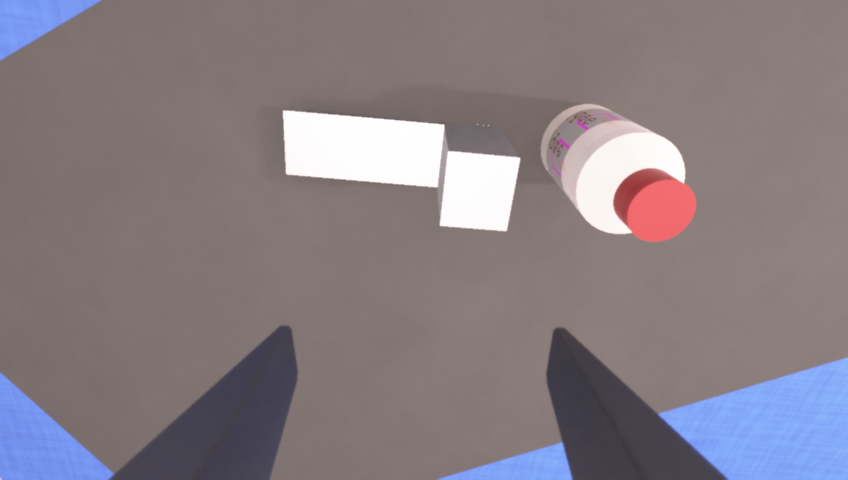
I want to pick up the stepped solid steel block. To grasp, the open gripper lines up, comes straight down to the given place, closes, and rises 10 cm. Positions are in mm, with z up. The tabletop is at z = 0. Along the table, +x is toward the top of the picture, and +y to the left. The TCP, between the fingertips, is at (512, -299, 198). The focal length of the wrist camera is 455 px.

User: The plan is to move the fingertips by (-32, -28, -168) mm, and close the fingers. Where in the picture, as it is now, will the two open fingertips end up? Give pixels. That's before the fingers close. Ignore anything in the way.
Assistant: (418, 208) and (520, 209)

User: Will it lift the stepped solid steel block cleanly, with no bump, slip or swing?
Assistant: Yes

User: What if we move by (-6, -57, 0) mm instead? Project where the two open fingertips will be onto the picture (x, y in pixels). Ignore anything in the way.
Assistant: (532, 370) and (780, 371)

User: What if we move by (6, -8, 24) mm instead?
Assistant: (300, 410) and (625, 413)

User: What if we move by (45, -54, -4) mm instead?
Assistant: (537, 162) and (838, 165)

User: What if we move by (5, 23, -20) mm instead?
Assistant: (226, 287) and (449, 289)

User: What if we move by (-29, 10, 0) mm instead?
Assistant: (272, 434) and (500, 436)

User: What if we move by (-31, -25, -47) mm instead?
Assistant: (407, 333) and (575, 334)

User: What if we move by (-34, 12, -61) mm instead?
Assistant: (313, 317) and (469, 318)

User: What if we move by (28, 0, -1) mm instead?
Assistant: (279, 244) and (564, 247)
